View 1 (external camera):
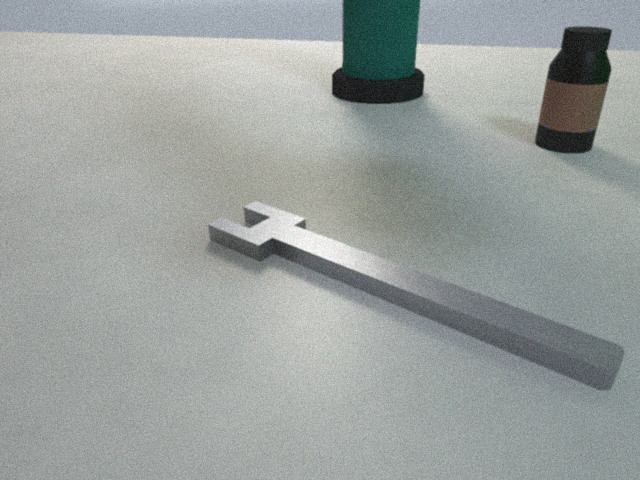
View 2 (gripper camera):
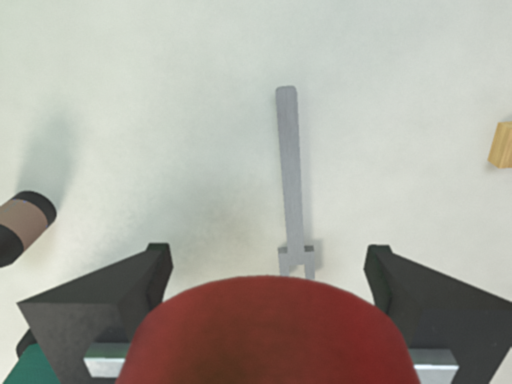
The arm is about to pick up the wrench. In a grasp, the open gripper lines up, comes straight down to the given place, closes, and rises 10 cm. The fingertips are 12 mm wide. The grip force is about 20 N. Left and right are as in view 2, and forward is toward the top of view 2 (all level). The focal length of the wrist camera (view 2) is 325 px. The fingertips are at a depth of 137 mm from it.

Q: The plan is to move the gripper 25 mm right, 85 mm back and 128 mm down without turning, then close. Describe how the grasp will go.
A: It's held firmly, and lifts cleanly.

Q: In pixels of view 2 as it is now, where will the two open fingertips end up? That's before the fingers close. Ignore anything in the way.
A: (248, 233) and (339, 233)

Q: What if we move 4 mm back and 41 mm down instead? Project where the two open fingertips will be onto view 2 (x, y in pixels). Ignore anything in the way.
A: (192, 210) and (343, 211)
